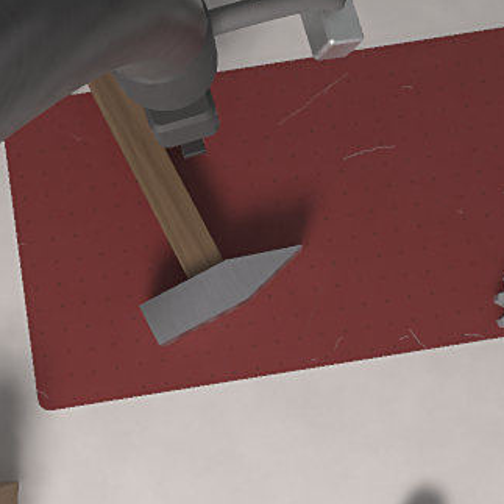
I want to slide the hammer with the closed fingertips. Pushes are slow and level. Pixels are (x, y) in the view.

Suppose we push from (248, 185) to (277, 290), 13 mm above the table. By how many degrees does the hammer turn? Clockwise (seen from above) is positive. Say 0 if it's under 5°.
28
